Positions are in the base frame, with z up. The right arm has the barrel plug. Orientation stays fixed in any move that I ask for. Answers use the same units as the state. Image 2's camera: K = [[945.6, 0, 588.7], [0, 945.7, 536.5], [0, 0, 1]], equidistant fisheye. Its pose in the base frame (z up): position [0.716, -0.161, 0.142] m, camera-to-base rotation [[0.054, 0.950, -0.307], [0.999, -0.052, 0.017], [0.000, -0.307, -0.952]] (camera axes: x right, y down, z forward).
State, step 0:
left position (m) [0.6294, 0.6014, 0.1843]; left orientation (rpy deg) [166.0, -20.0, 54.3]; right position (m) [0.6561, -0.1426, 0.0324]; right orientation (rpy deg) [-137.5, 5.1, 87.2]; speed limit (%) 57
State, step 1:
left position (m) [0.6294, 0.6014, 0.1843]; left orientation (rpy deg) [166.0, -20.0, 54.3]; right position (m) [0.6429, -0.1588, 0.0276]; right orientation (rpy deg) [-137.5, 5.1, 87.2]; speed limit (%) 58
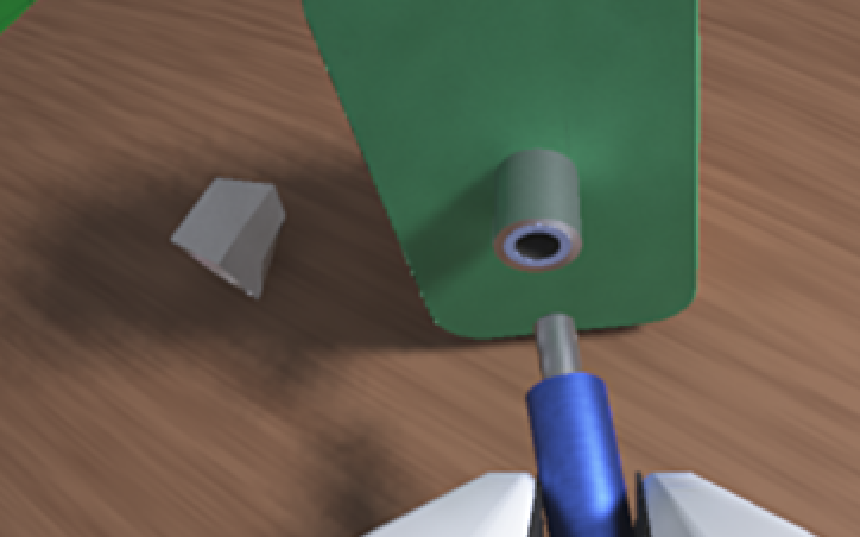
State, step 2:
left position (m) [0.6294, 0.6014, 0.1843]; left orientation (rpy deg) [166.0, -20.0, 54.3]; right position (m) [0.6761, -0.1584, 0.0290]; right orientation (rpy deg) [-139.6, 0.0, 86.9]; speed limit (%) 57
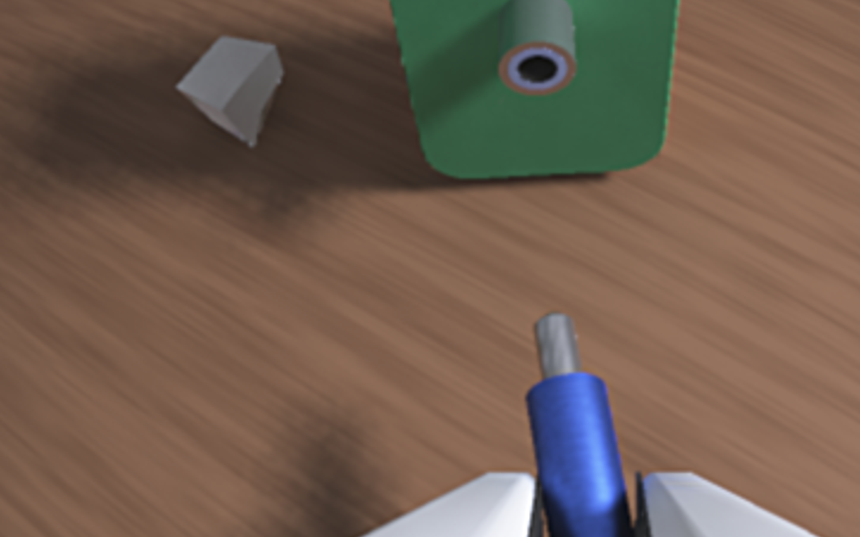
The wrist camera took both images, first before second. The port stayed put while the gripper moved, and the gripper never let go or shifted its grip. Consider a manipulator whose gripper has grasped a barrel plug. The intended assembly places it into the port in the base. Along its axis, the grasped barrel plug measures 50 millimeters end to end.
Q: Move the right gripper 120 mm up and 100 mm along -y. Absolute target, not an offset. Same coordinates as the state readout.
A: [0.6761, -0.2584, 0.1490]

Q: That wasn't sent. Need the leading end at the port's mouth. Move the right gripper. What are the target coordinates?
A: [0.6378, -0.1590, 0.0385]
